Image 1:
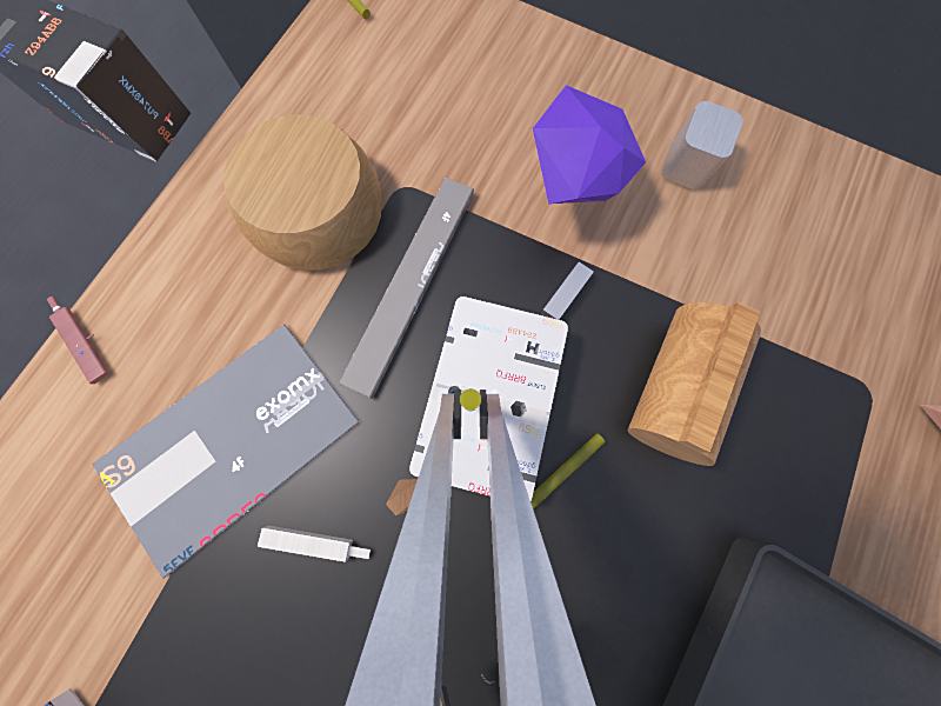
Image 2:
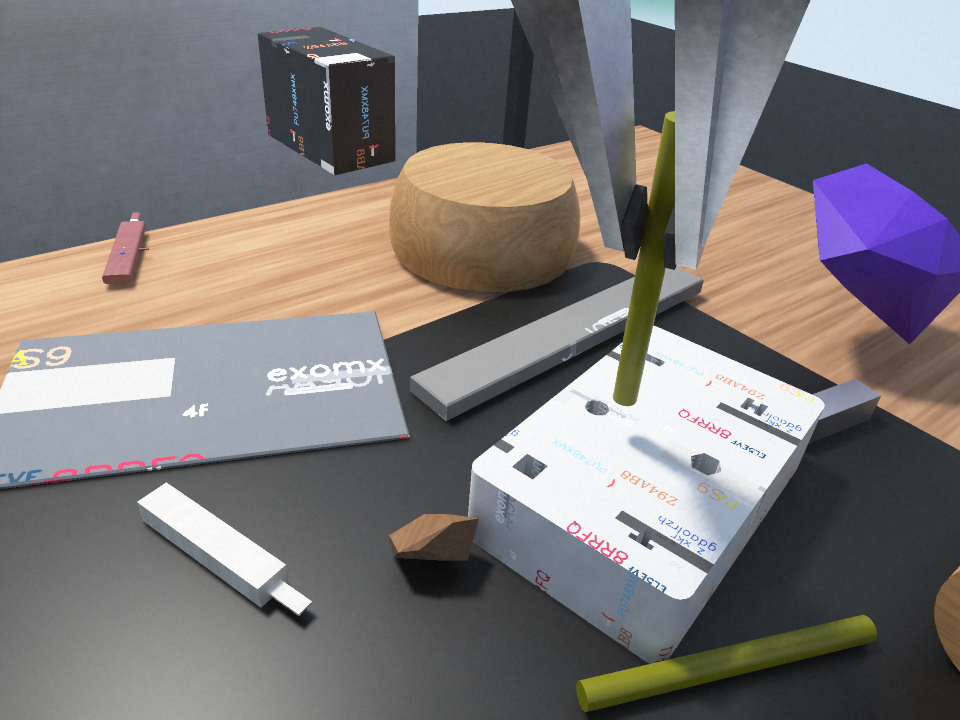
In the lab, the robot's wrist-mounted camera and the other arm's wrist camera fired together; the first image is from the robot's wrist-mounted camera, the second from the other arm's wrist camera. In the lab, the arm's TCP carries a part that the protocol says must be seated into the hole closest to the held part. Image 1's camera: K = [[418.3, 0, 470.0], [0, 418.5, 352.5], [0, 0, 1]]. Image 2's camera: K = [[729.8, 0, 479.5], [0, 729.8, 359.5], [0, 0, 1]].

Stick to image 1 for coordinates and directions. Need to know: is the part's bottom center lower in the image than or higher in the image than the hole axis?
lower
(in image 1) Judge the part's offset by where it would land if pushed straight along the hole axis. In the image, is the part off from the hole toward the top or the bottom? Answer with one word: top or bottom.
bottom
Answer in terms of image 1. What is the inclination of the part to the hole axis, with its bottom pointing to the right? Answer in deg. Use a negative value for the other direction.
0.7
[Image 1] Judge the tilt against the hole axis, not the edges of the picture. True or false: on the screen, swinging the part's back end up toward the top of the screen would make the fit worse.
False
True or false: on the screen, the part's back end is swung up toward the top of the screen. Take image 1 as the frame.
False
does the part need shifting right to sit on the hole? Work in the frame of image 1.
no
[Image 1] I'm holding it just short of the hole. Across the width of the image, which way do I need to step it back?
To the left.
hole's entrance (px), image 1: (454, 392)
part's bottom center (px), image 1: (470, 404)
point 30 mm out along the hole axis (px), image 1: (452, 383)
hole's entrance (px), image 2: (597, 407)
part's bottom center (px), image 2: (624, 397)
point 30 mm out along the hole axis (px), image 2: (616, 315)
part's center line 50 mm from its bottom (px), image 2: (659, 224)
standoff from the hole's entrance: 12 mm
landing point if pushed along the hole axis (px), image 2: (616, 431)
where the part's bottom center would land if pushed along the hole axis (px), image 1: (470, 407)
